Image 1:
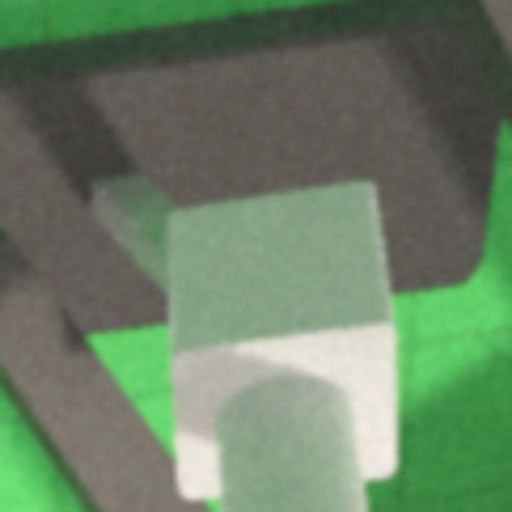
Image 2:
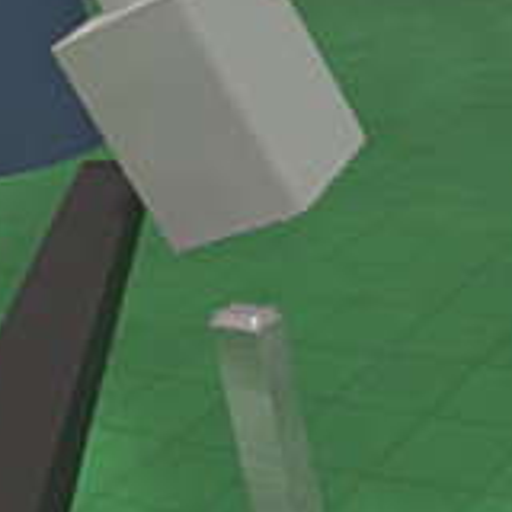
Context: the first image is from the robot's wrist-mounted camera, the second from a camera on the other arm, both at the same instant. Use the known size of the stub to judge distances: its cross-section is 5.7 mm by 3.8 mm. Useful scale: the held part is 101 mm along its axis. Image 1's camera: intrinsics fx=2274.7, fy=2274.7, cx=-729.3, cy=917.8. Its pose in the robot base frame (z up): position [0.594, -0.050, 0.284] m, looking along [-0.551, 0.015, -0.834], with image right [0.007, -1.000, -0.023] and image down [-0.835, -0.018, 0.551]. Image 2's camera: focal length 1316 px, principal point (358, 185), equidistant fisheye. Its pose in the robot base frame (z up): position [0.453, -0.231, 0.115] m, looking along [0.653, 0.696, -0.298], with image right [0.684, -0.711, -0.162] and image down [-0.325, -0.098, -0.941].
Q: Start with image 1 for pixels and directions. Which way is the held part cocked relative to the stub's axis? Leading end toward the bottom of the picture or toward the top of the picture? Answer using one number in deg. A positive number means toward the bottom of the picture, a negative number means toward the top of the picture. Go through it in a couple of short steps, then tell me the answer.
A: Leading end at (270, 269)
30 mm back along its center line: (288, 462)
If it were straight, that would be at (399, 386)
The difference has a component of 86.9 px toward the bottom of the picture
At about 12.22 px/mm, that's 86.9 / 12.22 = 7.1 mm
Its back end leans asin(7.1 / 30) = 14° that way, so its leading end points toward the top of the picture
Final answer: -14
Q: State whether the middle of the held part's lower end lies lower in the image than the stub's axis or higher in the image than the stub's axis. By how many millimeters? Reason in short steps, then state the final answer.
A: Leading end at (270, 269), stub at (281, 357)
Gap along the axis ≈ 6.5 mm
Pushed straight on, it lands at (246, 247)
Its miss has a component of 113.0 px toward the top of the picture
Scale that way ≈ 10.73 px/mm
Offset = 113.0 / 10.73 = 10.5 mm
Final answer: 10.5 mm higher
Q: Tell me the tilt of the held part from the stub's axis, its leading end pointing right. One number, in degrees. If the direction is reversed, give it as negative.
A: 13
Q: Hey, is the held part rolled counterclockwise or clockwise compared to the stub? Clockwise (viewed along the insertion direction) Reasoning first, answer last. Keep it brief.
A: Across its leading end, its midline runs from (169, 283) to (373, 253)
Matched to the stub, that would run from (170, 271) to (372, 266)
So it's rolled about 8° counterclockwise
Final answer: Counterclockwise
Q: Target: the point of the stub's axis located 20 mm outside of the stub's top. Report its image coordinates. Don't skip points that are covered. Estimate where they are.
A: (360, 435)
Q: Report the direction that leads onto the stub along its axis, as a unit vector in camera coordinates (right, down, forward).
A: [0.02, -0.55, 0.83]
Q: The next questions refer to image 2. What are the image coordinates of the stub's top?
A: (243, 309)
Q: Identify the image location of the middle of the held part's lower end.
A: (271, 197)
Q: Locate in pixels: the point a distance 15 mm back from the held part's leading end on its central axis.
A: (194, 65)
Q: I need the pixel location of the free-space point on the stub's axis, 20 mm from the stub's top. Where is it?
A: (200, 97)
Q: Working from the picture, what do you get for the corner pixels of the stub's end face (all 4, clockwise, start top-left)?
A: (210, 313), (234, 299), (277, 305), (254, 320)
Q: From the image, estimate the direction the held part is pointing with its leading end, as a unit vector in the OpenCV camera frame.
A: [0.47, 0.83, 0.29]
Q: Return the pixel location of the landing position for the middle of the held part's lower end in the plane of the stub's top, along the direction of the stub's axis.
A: (283, 259)
